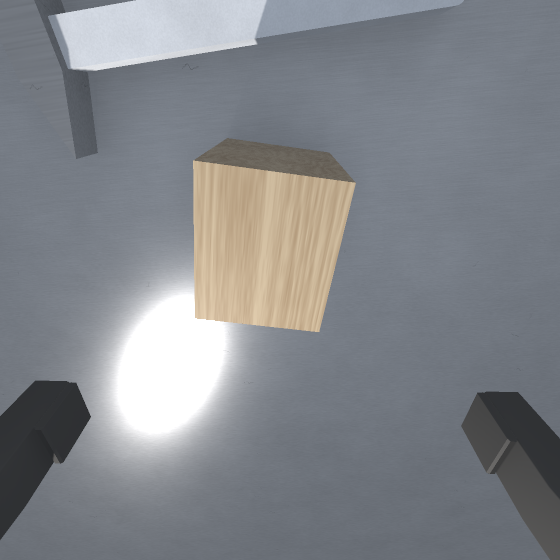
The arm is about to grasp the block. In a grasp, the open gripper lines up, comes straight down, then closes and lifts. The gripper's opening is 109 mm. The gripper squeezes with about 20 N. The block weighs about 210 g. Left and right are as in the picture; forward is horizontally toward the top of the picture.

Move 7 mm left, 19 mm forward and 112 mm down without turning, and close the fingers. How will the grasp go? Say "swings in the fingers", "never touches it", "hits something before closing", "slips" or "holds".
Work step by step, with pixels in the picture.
Open fingertips: (171, 212) and (364, 217)
Their height above the table: 29 mm
Way in: clear.
The fingers overlap it by 50 mm from their tips.
Width at the pads: 62 mm
Once gripped, the pads press on it about 5° from head-on.
Weight: about 210 g
Center of mass: (269, 226), 4 mm horizontally from the middle of where it's gripped
The pads can hold that.
Answer: holds

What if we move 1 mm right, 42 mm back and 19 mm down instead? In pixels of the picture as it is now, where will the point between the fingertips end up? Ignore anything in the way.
(280, 434)

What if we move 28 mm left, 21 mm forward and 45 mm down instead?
(205, 265)

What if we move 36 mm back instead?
(277, 473)
